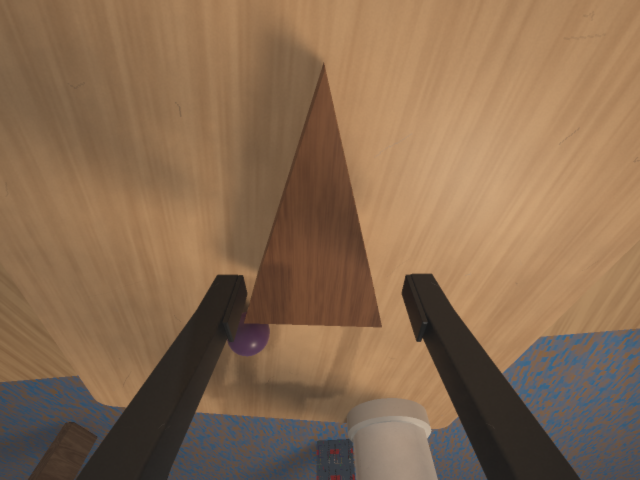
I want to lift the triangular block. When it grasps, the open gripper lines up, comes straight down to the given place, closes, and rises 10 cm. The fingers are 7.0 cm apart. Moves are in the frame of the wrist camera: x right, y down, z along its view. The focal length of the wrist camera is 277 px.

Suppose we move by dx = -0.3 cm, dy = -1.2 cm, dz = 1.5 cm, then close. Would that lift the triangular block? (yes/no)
yes

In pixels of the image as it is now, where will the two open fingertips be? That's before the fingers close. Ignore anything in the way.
(247, 256) and (387, 255)
